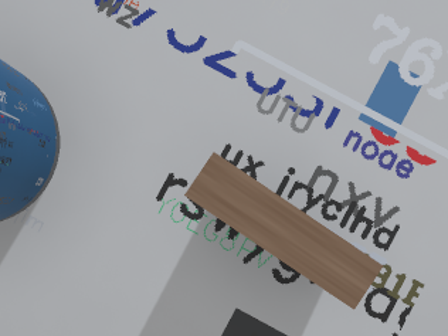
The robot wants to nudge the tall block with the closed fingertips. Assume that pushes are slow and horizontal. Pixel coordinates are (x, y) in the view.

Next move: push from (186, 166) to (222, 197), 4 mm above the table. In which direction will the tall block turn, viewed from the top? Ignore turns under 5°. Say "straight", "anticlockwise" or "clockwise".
straight
